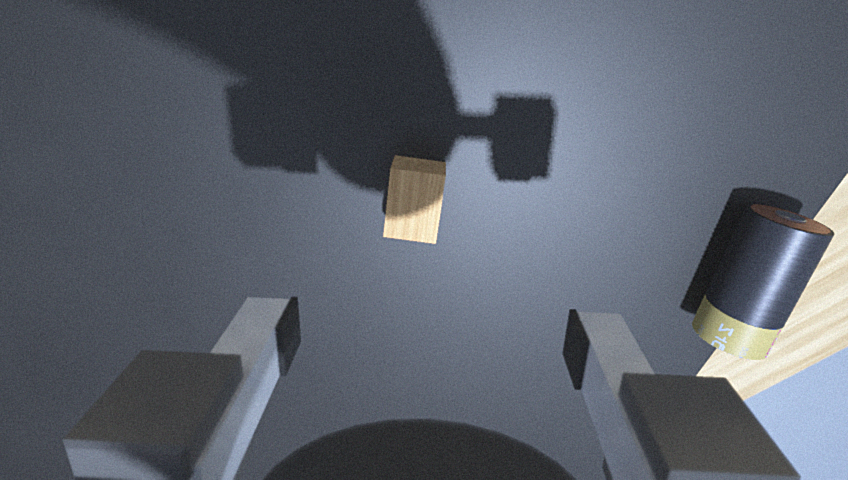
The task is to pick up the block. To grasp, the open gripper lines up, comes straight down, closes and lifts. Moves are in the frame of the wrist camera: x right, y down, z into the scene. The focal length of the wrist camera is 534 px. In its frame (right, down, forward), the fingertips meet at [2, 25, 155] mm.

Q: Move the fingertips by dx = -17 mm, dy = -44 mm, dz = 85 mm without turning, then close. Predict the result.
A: It's held firmly, and lifts cleanly.

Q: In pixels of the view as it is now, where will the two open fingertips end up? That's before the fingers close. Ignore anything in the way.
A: [305, 193] and [476, 200]

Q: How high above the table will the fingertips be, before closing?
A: 4 mm
